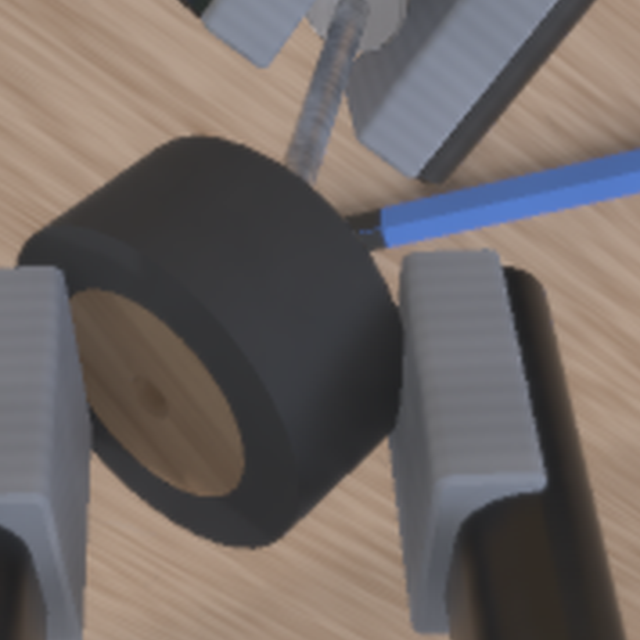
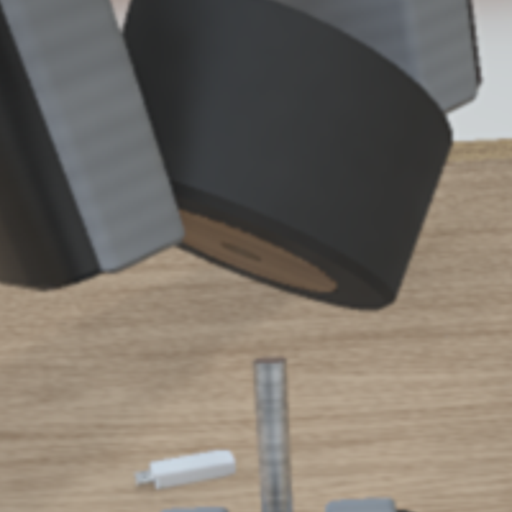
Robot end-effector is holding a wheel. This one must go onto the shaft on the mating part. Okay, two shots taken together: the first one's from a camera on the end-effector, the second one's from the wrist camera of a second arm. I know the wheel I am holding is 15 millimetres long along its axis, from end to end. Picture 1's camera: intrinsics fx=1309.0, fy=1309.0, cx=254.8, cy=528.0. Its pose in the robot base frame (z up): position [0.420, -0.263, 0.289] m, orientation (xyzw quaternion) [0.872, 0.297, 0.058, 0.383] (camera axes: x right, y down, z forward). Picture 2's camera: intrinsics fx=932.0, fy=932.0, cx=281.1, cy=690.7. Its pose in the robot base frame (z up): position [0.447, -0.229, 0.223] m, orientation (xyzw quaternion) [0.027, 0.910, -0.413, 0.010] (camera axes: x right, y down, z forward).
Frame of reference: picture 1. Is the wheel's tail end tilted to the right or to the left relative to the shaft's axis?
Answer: left

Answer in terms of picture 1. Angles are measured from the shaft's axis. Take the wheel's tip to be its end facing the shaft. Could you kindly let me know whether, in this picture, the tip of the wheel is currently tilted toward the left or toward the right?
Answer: The tip is tilted toward the right.

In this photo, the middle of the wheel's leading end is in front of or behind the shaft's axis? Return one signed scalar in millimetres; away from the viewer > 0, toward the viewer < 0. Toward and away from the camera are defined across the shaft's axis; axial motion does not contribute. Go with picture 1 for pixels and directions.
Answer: 3.7

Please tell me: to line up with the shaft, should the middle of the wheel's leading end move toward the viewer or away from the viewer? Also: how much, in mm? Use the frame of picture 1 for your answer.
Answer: toward, 3.7 mm

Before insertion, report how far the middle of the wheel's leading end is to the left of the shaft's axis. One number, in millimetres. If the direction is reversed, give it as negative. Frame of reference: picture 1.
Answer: -1.0

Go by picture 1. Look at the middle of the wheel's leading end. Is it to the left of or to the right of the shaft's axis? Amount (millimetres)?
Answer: right, 1.0 mm
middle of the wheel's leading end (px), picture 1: [268, 299]
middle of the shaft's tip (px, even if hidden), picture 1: [291, 192]
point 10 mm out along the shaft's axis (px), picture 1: [266, 269]
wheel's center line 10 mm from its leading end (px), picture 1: [190, 363]
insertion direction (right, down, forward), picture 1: [0.23, -0.79, 0.57]
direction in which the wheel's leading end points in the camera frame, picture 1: [0.65, -0.61, 0.45]
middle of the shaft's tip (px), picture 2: [269, 360]
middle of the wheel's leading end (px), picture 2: [240, 251]
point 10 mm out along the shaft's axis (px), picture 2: [263, 248]
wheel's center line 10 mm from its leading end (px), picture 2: [275, 141]
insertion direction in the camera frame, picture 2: [0.05, 0.86, 0.50]
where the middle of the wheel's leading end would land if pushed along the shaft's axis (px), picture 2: [246, 355]
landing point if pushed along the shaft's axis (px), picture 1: [292, 226]

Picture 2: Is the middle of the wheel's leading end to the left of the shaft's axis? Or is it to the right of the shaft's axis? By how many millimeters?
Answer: left, 2.2 mm
